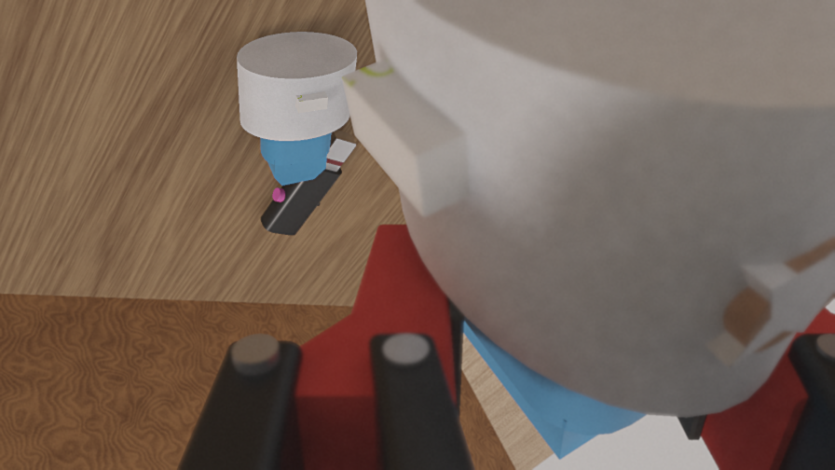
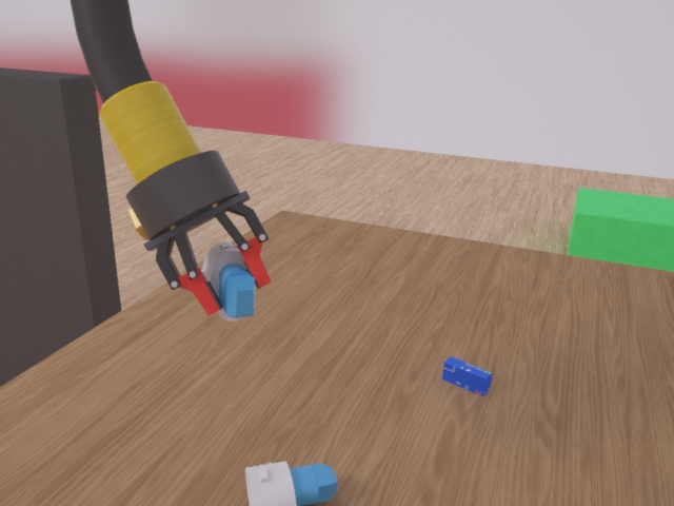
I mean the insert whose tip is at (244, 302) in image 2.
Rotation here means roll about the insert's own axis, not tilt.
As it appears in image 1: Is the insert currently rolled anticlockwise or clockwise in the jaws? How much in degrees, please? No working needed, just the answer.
anticlockwise, 29°

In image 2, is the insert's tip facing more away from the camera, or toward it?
toward

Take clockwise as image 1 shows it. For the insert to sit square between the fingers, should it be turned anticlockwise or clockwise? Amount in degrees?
clockwise, 29°
